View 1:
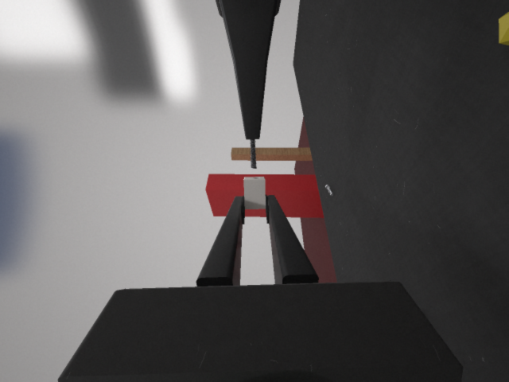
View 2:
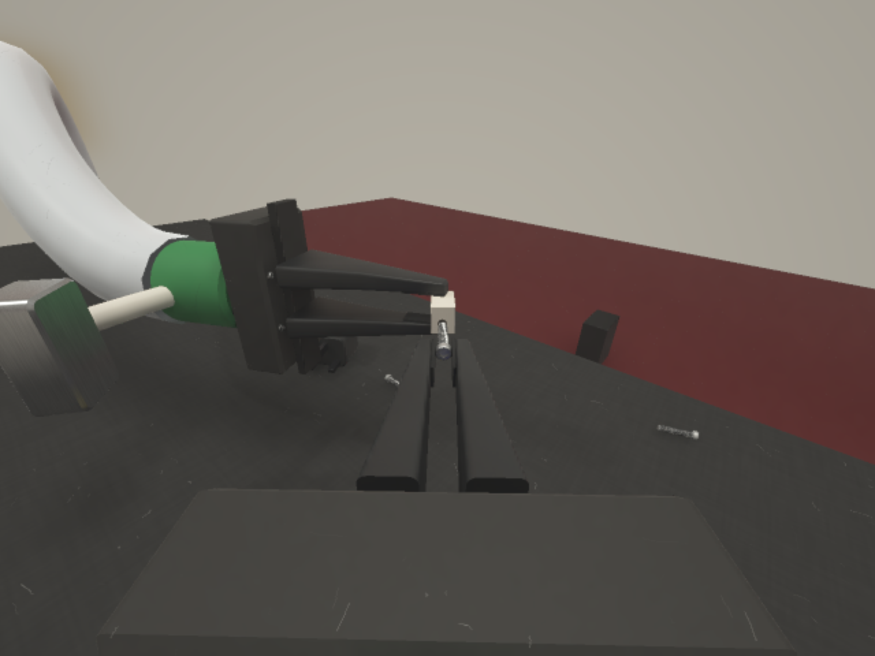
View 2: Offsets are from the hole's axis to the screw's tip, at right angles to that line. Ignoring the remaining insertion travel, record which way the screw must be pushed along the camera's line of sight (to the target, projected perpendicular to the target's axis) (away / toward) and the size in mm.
Away, 2.2 mm

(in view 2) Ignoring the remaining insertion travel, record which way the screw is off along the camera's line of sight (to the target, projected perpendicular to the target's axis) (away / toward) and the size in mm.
Toward, 2.2 mm
